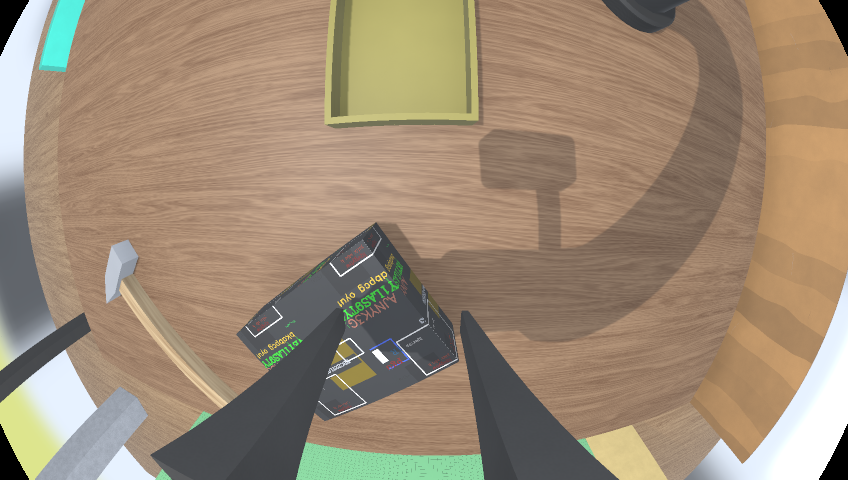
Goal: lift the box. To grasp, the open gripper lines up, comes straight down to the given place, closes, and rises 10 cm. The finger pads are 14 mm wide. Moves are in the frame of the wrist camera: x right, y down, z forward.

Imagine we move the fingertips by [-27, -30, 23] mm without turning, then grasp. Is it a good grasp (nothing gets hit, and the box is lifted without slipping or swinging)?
No.

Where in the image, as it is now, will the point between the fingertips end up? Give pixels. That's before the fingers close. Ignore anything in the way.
[359, 258]

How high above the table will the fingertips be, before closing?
28 mm
